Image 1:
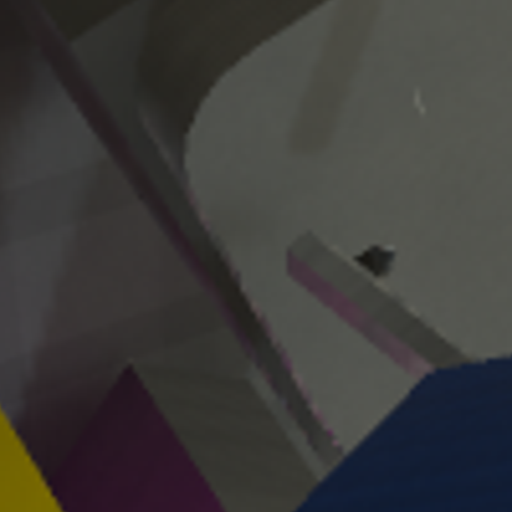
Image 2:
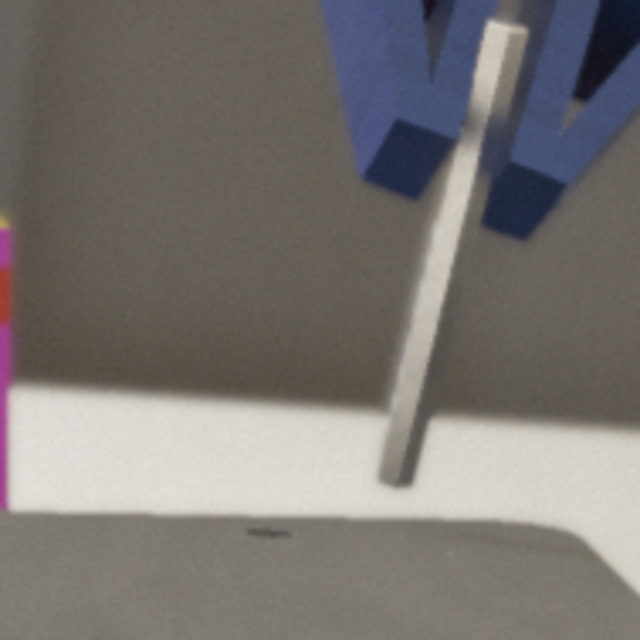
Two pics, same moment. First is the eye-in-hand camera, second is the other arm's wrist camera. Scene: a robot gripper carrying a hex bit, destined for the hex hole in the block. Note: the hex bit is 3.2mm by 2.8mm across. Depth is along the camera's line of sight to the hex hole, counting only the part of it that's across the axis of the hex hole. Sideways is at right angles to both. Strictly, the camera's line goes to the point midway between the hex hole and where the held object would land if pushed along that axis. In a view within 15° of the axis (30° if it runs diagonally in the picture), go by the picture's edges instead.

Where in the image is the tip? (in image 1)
(304, 253)

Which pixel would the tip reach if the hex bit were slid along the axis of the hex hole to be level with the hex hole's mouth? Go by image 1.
(280, 221)

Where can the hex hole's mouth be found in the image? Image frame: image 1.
(369, 269)

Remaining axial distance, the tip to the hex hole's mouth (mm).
3.0 mm

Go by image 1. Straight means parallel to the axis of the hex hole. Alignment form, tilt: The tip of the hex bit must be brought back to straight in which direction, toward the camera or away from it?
The tip must be brought back 9° toward the camera.

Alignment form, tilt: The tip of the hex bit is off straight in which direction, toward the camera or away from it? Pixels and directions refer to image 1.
The tip is off straight by 9° away from the camera.

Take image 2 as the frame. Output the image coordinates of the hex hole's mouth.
(270, 532)

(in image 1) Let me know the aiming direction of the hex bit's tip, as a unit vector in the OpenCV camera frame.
[-0.59, -0.56, 0.58]

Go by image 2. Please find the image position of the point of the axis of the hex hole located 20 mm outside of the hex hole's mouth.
(280, 241)

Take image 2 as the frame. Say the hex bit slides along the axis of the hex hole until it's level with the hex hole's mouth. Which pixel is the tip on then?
(391, 525)

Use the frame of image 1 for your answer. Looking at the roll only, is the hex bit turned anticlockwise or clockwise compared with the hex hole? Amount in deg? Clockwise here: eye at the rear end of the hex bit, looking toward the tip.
0 degrees

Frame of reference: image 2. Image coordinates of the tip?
(393, 483)

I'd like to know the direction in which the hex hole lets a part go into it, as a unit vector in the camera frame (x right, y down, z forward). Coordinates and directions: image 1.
[-0.51, -0.74, 0.45]

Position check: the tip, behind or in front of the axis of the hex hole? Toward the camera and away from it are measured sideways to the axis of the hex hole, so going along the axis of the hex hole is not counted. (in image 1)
In front

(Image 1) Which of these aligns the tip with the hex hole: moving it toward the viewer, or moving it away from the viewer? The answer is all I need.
Away

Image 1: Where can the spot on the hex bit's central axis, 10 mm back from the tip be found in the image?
(403, 333)

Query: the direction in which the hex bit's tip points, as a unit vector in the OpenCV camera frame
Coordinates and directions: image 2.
[-0.20, 0.89, 0.42]

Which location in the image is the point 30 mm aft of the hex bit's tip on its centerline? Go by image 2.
(497, 61)
